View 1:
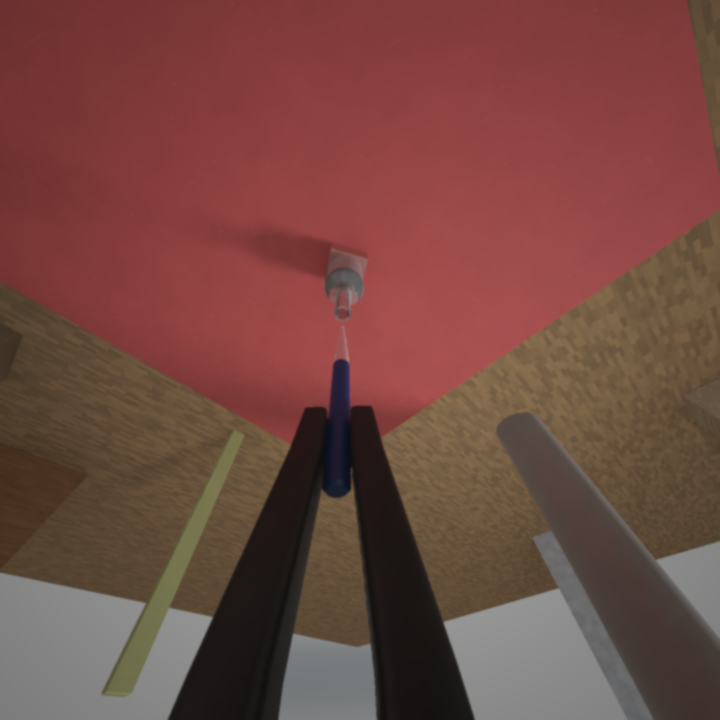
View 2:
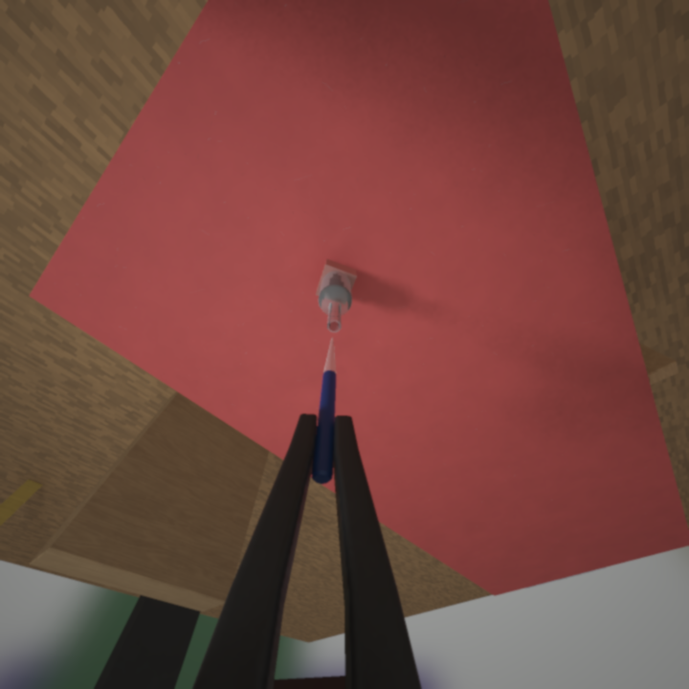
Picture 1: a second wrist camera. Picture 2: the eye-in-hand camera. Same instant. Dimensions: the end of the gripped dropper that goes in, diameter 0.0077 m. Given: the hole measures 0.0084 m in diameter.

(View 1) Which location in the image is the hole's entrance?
(342, 314)
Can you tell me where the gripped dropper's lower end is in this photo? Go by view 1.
(342, 326)
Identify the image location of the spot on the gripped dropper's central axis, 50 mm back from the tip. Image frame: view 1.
(341, 373)
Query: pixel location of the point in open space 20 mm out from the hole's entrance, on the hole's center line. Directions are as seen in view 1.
(341, 326)
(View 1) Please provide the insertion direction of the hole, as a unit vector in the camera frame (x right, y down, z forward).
[-0.03, -0.54, 0.84]
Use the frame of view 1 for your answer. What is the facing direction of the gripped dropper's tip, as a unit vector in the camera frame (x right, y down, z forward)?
[-0.04, -0.53, 0.85]
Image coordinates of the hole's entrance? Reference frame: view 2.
(334, 326)
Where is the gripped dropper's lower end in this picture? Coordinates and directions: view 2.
(332, 338)
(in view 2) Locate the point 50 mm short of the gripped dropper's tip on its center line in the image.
(329, 382)
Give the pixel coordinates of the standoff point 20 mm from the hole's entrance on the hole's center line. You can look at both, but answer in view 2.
(333, 338)
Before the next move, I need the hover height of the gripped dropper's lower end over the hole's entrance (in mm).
19.8 mm
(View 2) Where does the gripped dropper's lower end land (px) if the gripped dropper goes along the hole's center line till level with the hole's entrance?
(333, 326)
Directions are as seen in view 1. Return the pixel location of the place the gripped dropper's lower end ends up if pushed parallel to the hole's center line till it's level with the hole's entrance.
(343, 314)
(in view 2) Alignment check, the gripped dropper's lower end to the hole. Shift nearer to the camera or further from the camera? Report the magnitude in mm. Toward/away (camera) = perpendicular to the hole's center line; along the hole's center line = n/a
0.0 mm
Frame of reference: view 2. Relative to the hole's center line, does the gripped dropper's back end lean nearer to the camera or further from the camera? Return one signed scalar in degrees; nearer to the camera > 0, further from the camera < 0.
-1
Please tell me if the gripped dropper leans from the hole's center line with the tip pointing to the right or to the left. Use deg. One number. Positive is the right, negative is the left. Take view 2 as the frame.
1
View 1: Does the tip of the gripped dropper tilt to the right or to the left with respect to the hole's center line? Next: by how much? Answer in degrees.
Left, 1°
